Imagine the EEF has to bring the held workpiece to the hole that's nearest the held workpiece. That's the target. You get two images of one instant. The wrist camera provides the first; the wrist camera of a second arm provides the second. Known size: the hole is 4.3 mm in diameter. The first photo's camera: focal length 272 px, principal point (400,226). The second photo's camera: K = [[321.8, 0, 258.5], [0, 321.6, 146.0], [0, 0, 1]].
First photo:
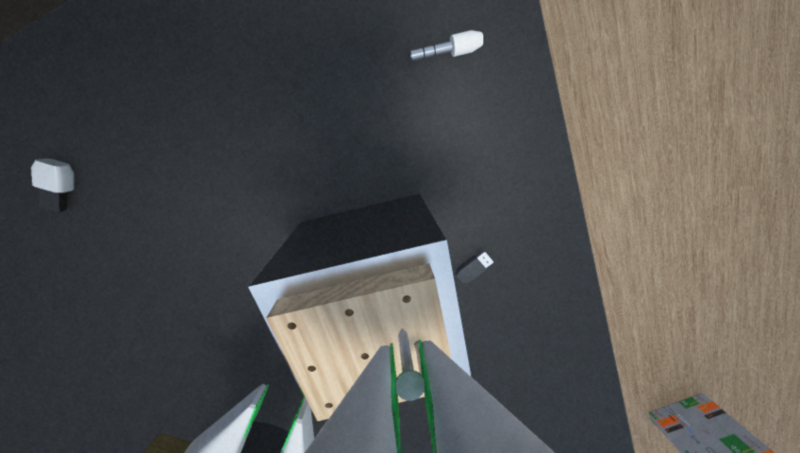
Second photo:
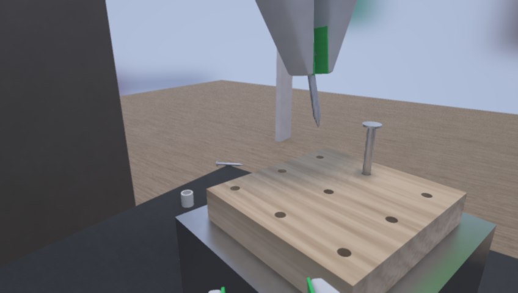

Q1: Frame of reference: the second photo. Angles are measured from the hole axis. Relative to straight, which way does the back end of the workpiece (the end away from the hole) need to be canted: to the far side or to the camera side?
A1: Camera side

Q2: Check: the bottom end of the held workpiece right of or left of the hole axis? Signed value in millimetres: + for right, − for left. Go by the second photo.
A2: -1.7

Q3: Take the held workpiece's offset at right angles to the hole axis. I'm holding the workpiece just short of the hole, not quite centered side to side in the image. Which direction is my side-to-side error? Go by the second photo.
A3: Leftward.

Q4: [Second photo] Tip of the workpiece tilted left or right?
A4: Right

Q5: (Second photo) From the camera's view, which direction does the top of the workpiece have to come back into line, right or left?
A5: Right

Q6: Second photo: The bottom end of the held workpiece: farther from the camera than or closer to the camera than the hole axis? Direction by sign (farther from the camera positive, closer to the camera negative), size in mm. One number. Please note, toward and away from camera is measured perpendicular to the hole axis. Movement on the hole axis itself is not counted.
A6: -3.7
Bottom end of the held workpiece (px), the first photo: (402,329)
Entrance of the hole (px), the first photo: (406,299)
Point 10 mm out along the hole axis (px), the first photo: (408,312)
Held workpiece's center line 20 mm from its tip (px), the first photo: (405,354)
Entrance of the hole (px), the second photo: (319,157)
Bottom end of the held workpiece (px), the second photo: (318,127)
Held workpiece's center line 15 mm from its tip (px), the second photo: (314,98)
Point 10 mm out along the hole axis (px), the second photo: (321,139)
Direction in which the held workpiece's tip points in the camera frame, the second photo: [0.15, 0.99, 0.08]
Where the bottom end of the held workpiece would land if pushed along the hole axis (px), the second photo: (316,159)
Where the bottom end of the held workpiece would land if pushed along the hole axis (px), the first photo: (399,302)

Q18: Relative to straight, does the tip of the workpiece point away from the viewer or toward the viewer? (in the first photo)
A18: away
